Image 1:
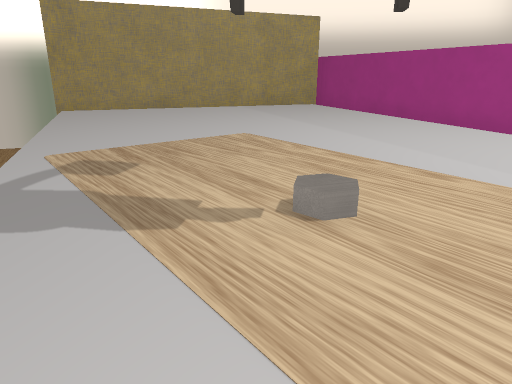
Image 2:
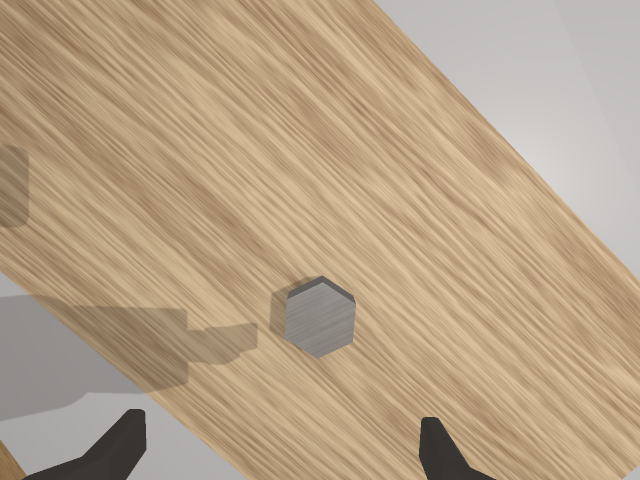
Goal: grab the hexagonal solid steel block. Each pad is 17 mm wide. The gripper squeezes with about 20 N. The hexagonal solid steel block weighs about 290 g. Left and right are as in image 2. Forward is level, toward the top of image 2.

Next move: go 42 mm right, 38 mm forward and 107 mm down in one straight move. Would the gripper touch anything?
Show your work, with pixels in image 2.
Path of the gripper's tip: [283, 434] to [364, 268]
Height above the table: 135 mm to 28 mm
Nothing is in the way.
Answer: No
